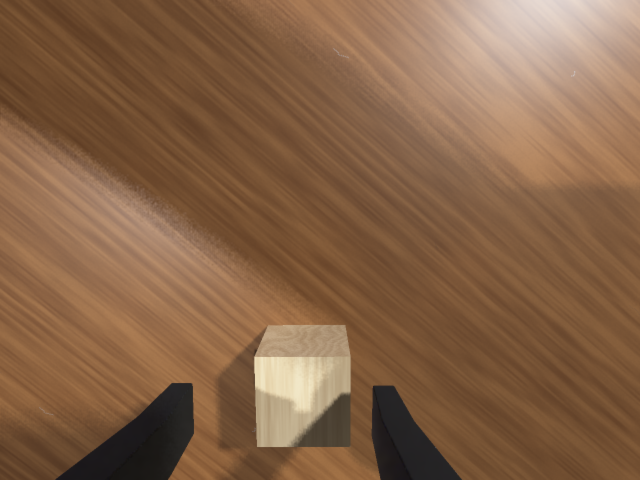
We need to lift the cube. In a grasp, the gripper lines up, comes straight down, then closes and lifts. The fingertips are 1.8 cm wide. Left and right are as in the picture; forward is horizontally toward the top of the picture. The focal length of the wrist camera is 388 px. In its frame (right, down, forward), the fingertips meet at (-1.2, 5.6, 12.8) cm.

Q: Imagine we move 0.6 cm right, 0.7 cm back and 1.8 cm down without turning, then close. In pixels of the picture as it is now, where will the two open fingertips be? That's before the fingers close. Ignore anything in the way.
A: (224, 401) and (380, 403)

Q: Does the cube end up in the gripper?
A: Yes

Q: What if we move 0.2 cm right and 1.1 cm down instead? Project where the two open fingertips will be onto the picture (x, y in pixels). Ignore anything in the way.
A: (210, 392) and (374, 394)

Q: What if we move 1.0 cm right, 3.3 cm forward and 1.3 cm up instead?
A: (208, 326) and (412, 328)

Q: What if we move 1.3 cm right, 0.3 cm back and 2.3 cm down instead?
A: (245, 385) and (397, 387)

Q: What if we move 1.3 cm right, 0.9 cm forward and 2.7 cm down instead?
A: (249, 351) and (398, 353)
